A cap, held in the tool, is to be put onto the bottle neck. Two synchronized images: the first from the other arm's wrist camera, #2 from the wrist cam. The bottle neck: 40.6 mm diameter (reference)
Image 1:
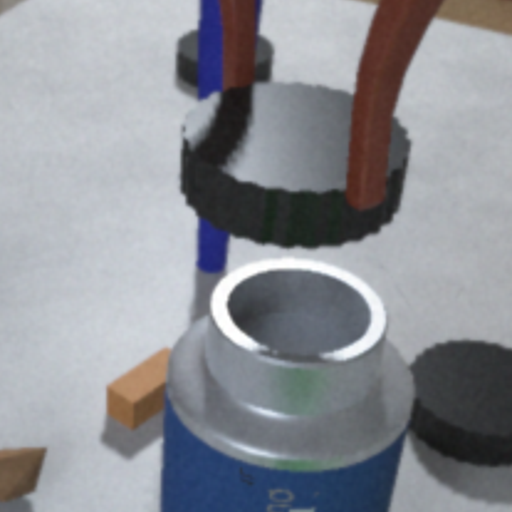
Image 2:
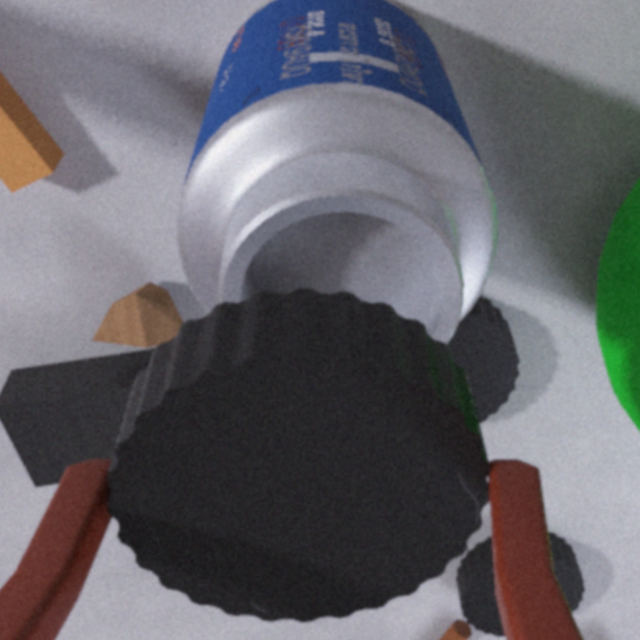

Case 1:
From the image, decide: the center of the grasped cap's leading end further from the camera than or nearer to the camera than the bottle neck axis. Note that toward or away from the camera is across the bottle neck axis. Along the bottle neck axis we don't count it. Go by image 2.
Further
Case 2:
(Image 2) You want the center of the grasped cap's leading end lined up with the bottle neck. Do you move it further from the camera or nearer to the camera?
Nearer
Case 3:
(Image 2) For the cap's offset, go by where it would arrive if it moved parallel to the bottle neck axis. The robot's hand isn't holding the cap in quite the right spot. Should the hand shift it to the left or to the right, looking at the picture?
It should shift it to the right.
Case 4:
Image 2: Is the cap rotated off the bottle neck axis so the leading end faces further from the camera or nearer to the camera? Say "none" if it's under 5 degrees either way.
none
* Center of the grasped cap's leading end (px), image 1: (289, 188)
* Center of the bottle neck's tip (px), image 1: (298, 308)
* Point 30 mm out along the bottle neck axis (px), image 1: (314, 193)
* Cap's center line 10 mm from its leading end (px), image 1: (294, 146)
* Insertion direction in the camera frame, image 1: [-0.02, 0.78, 0.63]
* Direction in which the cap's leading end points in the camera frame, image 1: [-0.02, 0.78, 0.63]
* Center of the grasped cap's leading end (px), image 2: (306, 432)
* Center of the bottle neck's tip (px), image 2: (343, 302)
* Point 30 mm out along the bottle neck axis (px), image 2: (349, 423)
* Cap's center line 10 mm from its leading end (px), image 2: (305, 485)
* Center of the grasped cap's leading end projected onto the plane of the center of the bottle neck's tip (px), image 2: (308, 316)
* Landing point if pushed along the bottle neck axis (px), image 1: (276, 296)
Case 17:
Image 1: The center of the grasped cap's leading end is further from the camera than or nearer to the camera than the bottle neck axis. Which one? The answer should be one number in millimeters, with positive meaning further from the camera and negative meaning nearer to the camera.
3.8
